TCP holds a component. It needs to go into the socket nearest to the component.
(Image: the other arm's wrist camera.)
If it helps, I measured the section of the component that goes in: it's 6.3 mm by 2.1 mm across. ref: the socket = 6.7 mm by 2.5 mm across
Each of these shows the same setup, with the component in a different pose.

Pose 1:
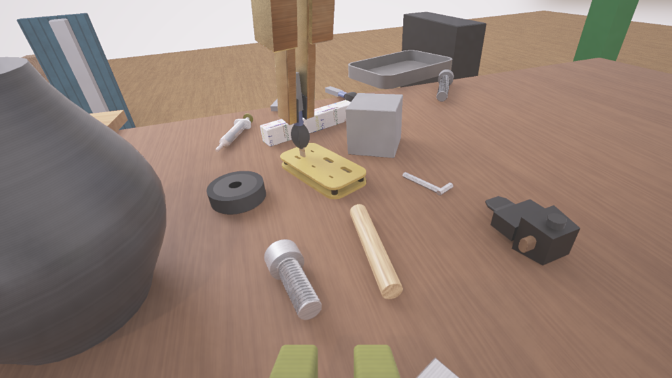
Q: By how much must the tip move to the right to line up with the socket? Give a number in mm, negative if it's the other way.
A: -4.2
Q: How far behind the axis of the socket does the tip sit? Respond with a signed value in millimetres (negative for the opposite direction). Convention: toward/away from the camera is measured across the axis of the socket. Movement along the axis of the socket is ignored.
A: 0.8
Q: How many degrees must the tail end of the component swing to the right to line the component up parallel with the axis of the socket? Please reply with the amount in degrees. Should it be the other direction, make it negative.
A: 0
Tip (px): (302, 156)
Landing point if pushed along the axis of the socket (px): (302, 156)
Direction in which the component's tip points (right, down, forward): [0.05, 0.82, 0.57]

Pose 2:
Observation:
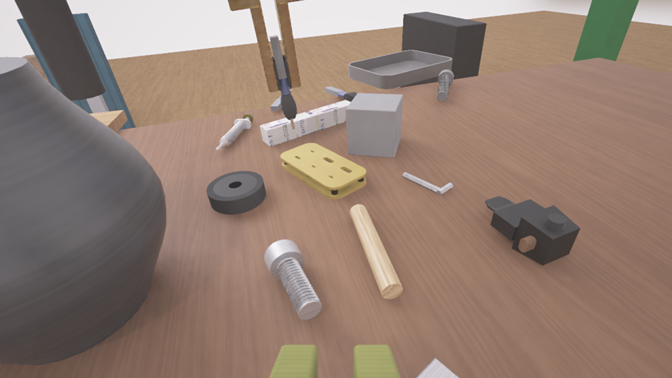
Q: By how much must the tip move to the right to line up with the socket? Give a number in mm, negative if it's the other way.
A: 0.2
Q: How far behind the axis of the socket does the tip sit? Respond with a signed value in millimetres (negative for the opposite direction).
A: 3.5
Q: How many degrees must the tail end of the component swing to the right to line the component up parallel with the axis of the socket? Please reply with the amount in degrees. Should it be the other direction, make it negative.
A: 4
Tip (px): (293, 128)
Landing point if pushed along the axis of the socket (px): (297, 155)
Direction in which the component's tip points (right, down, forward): [0.13, 0.82, 0.55]

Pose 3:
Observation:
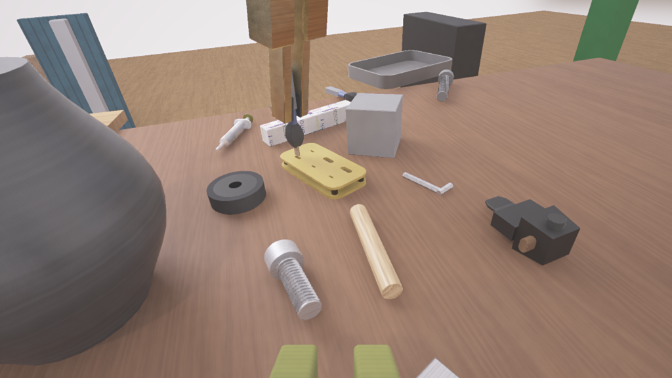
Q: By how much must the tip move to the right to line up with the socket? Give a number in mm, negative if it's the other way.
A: 0.0
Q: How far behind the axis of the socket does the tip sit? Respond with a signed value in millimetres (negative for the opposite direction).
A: 0.1
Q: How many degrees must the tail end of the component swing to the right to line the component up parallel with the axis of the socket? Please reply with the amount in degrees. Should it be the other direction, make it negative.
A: 0
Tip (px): (297, 155)
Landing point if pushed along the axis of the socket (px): (297, 157)
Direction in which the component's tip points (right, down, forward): [0.06, 0.82, 0.56]

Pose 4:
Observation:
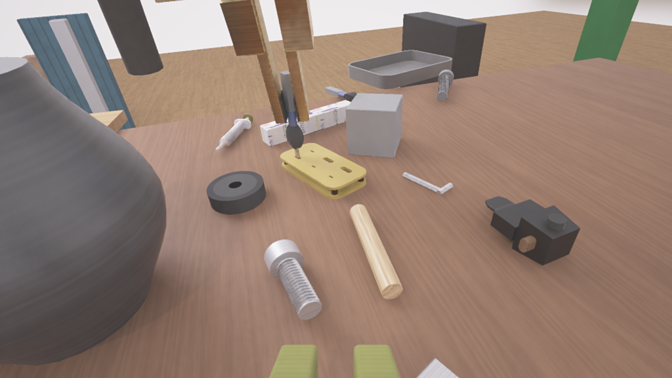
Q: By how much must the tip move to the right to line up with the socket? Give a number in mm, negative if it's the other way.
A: 0.0
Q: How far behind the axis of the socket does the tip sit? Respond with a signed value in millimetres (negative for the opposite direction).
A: 0.0
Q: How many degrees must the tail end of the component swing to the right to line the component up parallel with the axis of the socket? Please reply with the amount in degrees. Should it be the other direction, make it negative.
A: 0
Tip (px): (297, 156)
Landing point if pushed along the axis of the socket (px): (297, 157)
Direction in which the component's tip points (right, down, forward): [0.06, 0.82, 0.57]

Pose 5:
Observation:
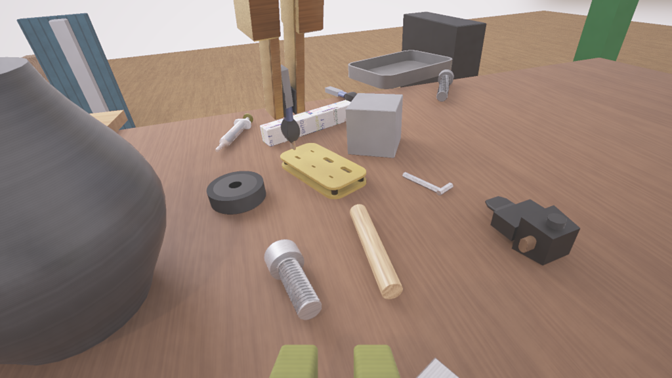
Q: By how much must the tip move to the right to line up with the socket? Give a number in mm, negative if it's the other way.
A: 2.5
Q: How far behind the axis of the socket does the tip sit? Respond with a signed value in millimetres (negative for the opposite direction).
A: -1.2
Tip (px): (293, 148)
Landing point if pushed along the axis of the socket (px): (294, 158)
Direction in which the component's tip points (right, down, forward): [0.02, 0.69, 0.73]

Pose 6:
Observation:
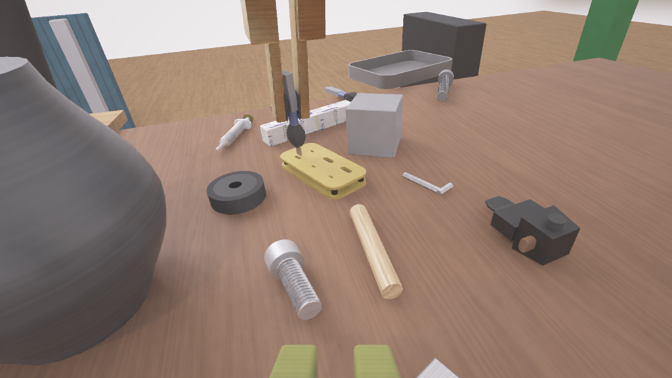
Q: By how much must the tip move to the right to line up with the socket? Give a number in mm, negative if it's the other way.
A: -1.6
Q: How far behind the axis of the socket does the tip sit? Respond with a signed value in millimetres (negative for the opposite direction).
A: 0.5
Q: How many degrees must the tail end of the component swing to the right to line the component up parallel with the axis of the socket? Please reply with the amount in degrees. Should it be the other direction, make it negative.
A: 2
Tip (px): (299, 154)
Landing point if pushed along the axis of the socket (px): (299, 156)
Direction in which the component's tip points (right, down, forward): [0.07, 0.76, 0.65]
